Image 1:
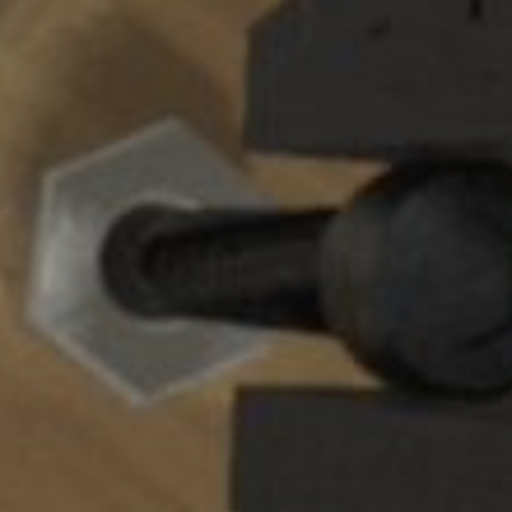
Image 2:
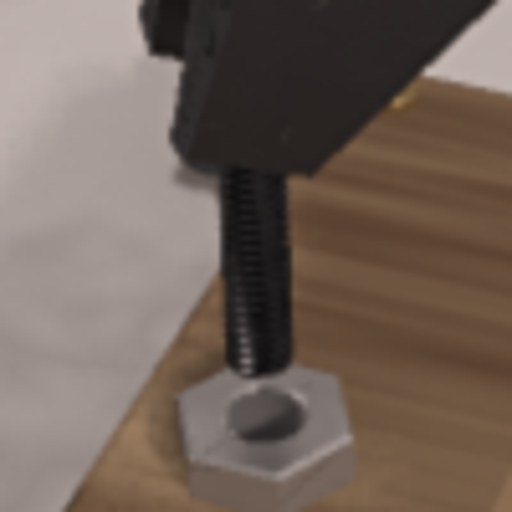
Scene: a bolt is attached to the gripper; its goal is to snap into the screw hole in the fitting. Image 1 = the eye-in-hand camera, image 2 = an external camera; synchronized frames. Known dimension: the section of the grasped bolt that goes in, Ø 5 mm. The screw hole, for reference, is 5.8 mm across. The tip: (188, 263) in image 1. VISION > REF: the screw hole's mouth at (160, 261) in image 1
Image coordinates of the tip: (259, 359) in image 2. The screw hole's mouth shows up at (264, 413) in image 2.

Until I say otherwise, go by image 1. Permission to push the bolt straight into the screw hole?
Yes. It's lined up and straight, so push it straight in.
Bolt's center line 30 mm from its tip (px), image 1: (470, 279)
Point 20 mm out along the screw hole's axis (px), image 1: (306, 268)
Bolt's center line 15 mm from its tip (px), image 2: (253, 193)
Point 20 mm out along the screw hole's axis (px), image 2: (255, 194)
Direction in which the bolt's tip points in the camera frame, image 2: [0.02, 0.80, 0.60]
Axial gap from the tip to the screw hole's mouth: 5 mm
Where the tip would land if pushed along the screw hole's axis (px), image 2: (261, 414)
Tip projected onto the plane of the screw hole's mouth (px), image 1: (155, 262)
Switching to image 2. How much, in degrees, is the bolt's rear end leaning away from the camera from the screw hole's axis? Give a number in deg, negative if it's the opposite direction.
0
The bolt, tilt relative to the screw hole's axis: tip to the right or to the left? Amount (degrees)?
0°
